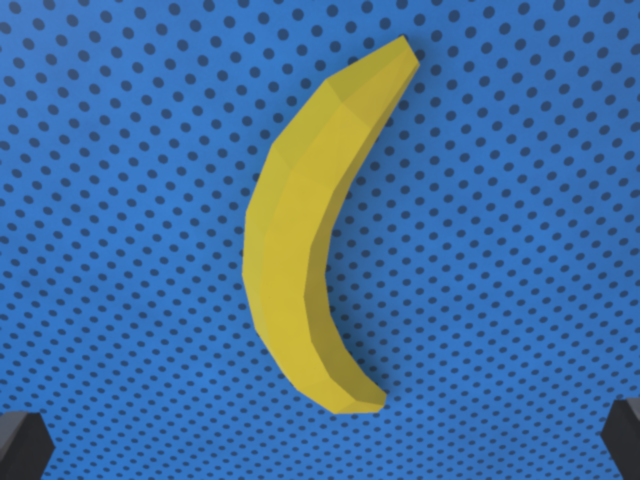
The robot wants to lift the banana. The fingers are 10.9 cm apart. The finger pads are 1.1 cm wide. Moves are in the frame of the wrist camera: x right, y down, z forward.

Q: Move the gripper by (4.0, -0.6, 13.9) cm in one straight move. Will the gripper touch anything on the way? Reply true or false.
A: true

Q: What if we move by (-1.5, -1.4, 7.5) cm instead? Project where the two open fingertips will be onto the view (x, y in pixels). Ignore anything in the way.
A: (117, 309) and (442, 301)

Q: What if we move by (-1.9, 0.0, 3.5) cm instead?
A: (43, 381) and (460, 372)
